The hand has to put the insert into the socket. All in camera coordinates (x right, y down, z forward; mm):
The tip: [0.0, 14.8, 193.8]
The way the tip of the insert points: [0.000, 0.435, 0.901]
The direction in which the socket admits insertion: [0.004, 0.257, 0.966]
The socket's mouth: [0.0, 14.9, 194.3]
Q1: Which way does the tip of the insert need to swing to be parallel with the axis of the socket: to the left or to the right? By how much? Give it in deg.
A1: 0°
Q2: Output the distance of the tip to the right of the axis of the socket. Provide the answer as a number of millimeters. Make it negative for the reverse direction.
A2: 0
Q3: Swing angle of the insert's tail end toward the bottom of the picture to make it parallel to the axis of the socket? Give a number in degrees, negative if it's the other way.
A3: +11
